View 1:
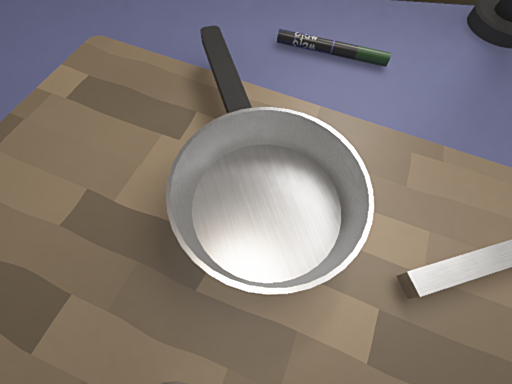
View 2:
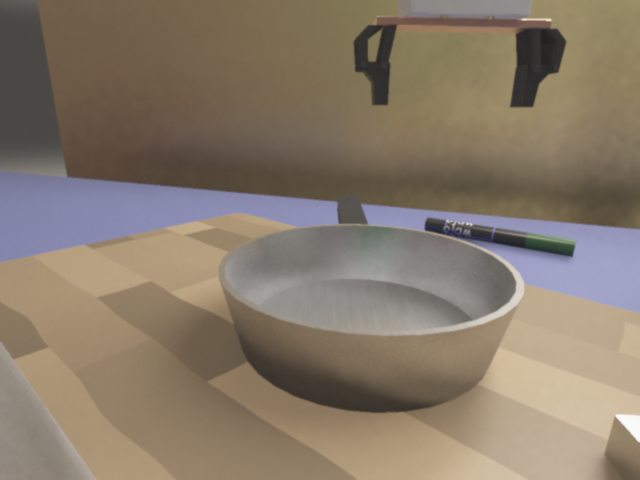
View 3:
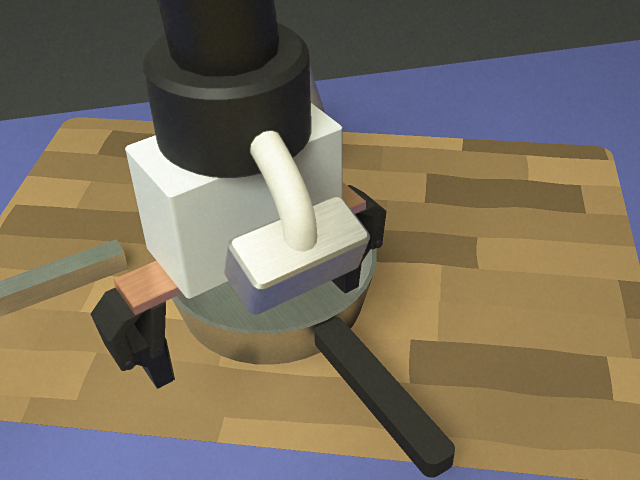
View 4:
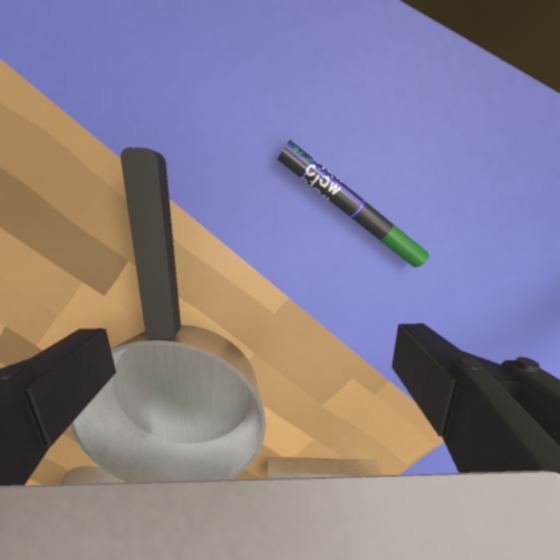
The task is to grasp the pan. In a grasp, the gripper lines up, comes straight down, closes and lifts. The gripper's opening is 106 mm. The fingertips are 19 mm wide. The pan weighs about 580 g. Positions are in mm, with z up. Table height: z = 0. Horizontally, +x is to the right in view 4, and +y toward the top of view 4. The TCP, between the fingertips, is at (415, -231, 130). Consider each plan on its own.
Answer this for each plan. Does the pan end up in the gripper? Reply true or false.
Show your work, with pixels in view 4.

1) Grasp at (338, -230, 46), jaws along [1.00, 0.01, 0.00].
Open fingertips: (69, 279) and (227, 277)
Their height above the table: 46 mm
Way in: clear.
Between the pads: nothing. They close 6 mm short of it.
Answer: false

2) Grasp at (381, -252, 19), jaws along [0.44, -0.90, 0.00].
Open fingertips: (186, 234) and (253, 345)
Their height above the table: 19 mm
Way in: a finger hits the pan at (165, 243).
Answer: false
